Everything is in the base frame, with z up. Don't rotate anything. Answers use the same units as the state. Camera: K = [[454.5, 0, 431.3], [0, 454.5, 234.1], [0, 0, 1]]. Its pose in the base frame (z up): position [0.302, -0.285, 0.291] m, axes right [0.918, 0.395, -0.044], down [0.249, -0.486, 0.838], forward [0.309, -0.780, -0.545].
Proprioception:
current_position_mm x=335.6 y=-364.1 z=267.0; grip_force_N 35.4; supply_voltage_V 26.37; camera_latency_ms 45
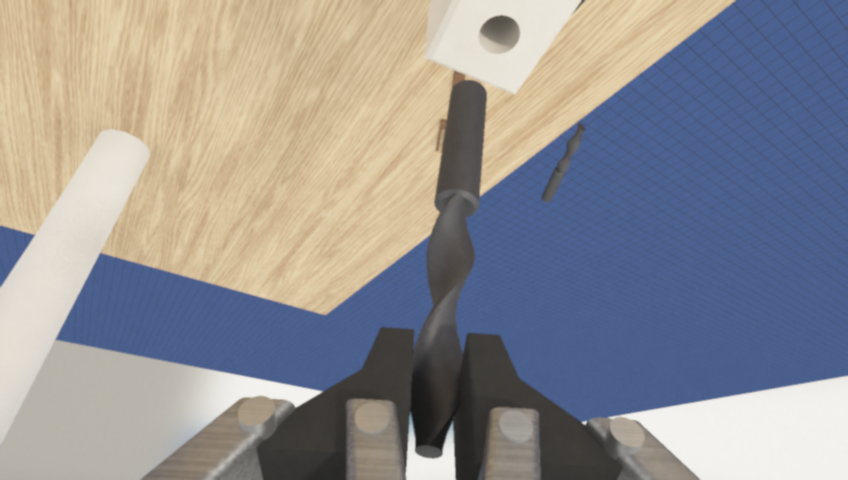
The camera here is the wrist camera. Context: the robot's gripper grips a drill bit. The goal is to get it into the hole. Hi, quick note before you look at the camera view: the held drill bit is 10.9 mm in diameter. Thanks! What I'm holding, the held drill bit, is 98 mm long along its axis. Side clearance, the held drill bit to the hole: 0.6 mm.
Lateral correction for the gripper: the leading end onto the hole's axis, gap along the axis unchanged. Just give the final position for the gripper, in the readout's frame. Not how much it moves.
x=338.6 y=-350.3 z=266.4
